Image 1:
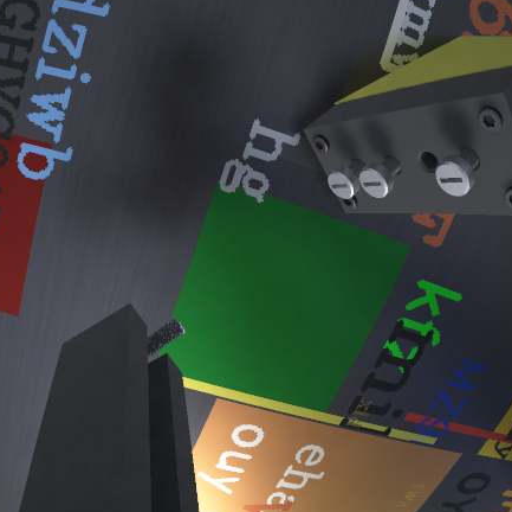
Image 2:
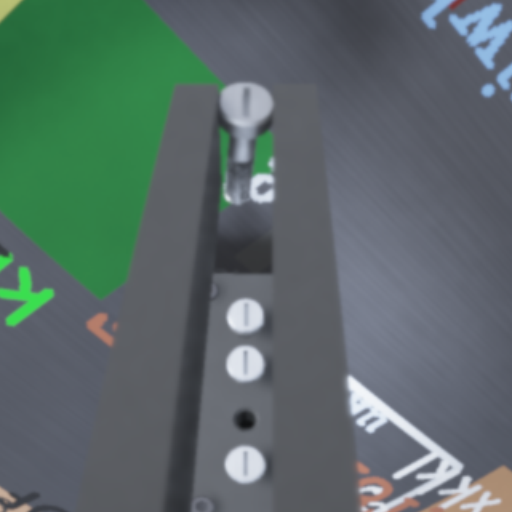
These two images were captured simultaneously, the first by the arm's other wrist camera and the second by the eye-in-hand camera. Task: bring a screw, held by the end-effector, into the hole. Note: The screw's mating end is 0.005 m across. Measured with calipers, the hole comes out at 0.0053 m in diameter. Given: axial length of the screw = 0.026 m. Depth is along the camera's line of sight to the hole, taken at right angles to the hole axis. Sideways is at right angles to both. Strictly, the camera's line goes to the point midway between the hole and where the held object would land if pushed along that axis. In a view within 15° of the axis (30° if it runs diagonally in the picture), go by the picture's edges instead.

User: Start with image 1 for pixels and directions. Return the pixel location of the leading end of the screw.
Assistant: (180, 325)

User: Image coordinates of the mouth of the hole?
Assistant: (428, 161)

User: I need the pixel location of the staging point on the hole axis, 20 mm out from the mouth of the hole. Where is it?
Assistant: (390, 202)

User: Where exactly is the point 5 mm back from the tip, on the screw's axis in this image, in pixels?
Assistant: (163, 336)

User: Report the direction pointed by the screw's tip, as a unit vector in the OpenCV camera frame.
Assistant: [0.83, -0.54, 0.14]

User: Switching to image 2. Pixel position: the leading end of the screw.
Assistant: (237, 193)

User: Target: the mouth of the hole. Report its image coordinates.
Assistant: (246, 419)

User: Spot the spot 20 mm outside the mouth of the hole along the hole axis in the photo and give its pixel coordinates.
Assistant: (245, 405)

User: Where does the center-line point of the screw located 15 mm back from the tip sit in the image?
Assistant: (242, 144)

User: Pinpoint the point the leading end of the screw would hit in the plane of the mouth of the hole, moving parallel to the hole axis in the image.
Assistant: (243, 314)

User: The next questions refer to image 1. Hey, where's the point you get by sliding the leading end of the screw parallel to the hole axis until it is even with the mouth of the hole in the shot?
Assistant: (352, 171)

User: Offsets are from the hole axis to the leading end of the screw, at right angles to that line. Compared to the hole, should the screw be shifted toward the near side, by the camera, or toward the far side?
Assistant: Toward the near side, 26.8 mm.

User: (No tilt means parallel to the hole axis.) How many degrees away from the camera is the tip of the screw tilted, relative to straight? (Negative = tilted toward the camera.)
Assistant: -4°

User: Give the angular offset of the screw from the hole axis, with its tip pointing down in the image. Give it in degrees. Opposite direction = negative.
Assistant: 7
